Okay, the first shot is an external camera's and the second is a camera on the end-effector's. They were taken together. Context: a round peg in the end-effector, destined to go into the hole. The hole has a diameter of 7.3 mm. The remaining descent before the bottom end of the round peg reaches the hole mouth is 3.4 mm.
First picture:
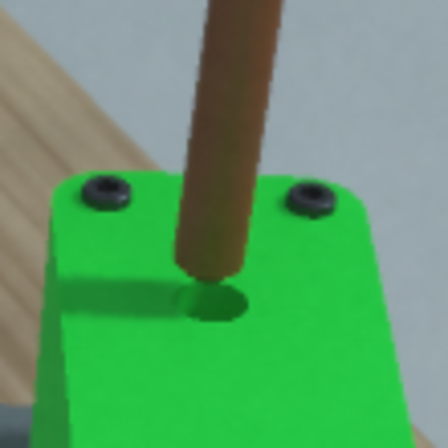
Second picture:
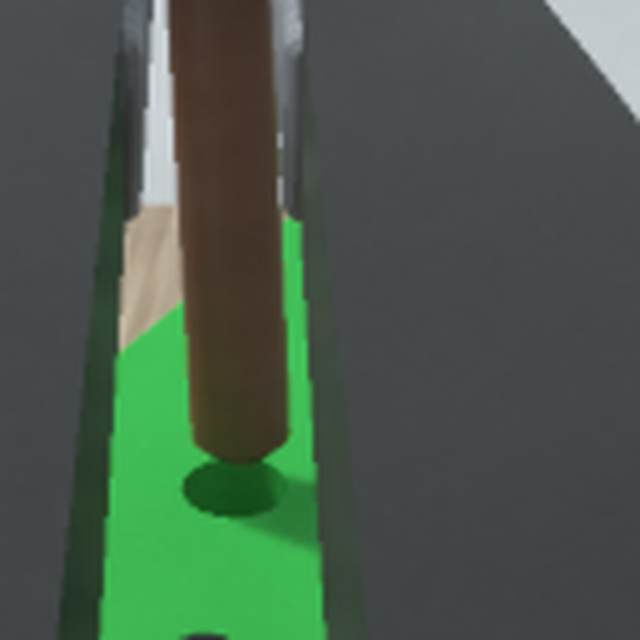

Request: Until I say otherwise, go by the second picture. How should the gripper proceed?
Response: It's lined up and straight, so slide it straight in.
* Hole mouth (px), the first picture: [210, 301]
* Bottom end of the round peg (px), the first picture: [206, 270]
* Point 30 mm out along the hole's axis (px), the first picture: [241, 29]
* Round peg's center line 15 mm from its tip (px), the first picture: [226, 135]
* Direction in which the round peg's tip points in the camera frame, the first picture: [-0.02, 0.83, 0.55]
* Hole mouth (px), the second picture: [235, 487]
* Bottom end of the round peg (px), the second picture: [241, 447]
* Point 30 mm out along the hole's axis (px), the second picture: [228, 85]
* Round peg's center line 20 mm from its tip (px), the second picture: [228, 180]
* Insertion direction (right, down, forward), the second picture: [0.02, 0.96, 0.28]
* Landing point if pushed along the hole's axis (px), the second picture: [242, 491]
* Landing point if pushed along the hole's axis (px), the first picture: [203, 300]
